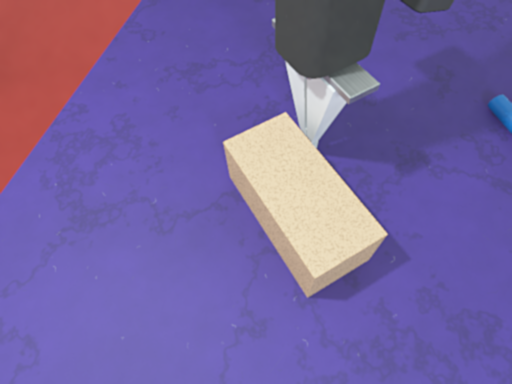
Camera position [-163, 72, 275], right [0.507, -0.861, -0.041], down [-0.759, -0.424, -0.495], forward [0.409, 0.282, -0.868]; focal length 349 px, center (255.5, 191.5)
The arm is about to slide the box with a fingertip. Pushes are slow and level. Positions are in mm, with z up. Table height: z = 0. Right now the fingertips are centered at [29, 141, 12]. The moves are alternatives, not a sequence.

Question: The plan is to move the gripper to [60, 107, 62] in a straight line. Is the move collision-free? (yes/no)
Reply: yes

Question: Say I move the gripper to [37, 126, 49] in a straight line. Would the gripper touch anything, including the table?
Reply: No

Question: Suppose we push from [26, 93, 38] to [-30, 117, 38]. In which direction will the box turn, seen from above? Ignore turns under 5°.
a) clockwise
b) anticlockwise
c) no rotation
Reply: c

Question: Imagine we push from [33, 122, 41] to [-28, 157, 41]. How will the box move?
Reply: It slides, and turns counterclockwise by about 30° (seen from above).

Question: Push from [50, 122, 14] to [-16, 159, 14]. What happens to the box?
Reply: It slides, and turns counterclockwise by about 25° (seen from above).

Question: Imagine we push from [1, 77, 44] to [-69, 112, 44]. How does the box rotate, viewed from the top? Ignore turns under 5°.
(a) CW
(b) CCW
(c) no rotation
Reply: a

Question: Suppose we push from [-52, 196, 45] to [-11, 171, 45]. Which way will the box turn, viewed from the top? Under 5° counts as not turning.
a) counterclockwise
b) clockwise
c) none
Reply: b

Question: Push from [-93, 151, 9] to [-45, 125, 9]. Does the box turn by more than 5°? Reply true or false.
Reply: false

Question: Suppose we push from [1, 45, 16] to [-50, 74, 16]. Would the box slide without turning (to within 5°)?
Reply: No.

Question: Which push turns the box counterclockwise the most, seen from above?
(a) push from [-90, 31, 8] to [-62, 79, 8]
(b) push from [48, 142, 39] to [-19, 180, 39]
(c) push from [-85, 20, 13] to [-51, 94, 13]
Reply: (b)
